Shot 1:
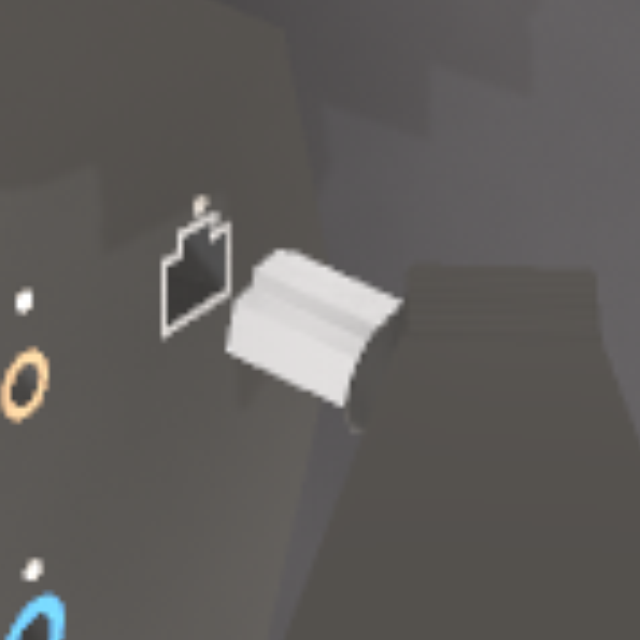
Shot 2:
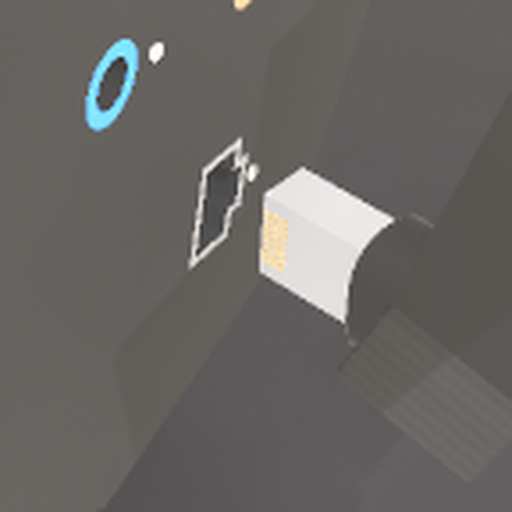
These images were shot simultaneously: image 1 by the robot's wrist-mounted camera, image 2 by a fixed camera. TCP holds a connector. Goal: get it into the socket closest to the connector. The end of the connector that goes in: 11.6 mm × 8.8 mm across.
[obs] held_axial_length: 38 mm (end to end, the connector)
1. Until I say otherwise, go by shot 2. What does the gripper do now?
Tilt the connector's rear end 7 deg up in the image and 9 deg farther from the camera, pivoting on its leading end. Roll it 8 deg clockwise, as seen from its rear end. Move the connector 0.0011 m down in the image and 0.0007 m farther from the camera. Then guide it straight in.
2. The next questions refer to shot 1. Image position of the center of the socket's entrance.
(197, 278)
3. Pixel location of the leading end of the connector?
(258, 299)
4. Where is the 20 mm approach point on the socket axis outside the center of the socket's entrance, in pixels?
(362, 321)
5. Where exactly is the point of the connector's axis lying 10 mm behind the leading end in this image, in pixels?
(340, 338)
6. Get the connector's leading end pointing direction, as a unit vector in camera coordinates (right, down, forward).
[-0.90, -0.40, 0.19]
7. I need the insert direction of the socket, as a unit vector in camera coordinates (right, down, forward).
[-0.93, -0.22, 0.28]
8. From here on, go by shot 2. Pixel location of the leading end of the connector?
(279, 219)
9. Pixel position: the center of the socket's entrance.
(215, 203)
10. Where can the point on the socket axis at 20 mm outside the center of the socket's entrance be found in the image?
(367, 265)
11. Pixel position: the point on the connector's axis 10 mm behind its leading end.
(346, 258)
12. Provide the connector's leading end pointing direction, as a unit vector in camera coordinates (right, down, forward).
[-0.69, -0.51, 0.51]
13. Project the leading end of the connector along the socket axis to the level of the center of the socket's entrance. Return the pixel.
(217, 193)
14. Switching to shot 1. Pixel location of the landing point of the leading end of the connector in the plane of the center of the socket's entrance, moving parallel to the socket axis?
(190, 282)
